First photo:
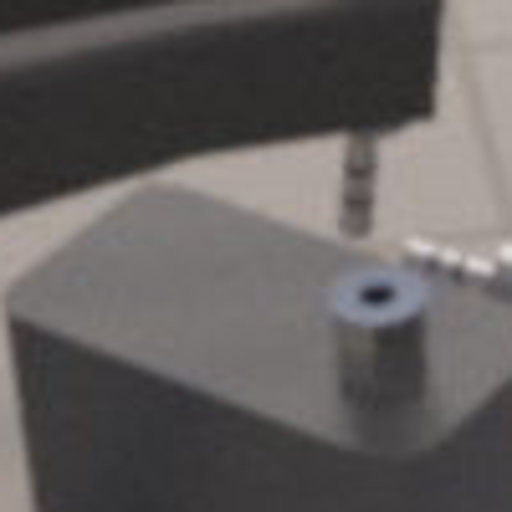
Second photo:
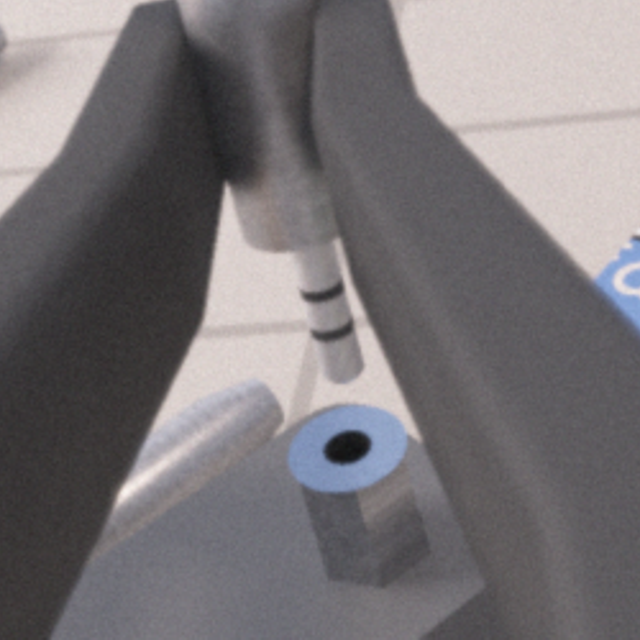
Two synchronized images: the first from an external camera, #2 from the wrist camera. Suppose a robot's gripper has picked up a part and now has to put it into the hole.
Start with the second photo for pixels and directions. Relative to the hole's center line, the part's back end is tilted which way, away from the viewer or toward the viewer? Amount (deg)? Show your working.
Tip at (344, 375)
30 mm back along its center line: (255, 28)
If it were straight, that would be at (257, 53)
The difference has a component of 27.9 px away from the viewer
At about 6.44 px/mm, that's 27.9 / 6.44 = 4.3 mm
Its back end leans asin(4.3 / 30) = 8° that way, so its tip points toward the viewer
Final answer: 8° away
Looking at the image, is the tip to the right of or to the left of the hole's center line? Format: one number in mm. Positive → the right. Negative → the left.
1.3
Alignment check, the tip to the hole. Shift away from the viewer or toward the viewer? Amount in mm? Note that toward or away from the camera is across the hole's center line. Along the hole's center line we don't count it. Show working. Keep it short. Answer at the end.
The second photo: tip at (344, 375), hole at (347, 447)
The first photo: tip at (354, 234), hole at (377, 295)
Let g be the gap along the axis, d the offset away from the second photo's camera, and s the offset to the right in the second photo
s ≈ 1.3 mm
In the second photo it looks 5.4 mm out along the axis: 0.75 g + 0.66 d = 5.4
In the first photo it looks -1.8 mm across the axis (right is positive): 0.92 d + 0.4 s = -1.8
Solving: g = 9.4 mm, d = -2.5 mm
Final answer: 2.5 mm away
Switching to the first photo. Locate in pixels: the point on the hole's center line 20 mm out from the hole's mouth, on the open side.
(364, 133)
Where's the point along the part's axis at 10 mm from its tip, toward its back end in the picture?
(361, 148)
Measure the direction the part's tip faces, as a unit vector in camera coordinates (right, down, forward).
[-0.12, 0.88, 0.46]
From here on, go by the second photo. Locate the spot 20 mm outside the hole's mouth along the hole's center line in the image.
(294, 255)
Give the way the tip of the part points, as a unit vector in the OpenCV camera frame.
[0.22, 0.92, 0.33]
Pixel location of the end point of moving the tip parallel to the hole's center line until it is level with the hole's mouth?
(368, 463)
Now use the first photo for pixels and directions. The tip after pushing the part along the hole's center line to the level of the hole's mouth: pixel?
(361, 309)
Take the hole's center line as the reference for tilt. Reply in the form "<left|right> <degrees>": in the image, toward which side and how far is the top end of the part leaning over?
right 8
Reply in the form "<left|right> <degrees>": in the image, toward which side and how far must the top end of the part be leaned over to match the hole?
left 8
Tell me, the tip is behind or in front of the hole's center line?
in front
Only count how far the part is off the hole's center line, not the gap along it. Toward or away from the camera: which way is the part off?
Toward the camera
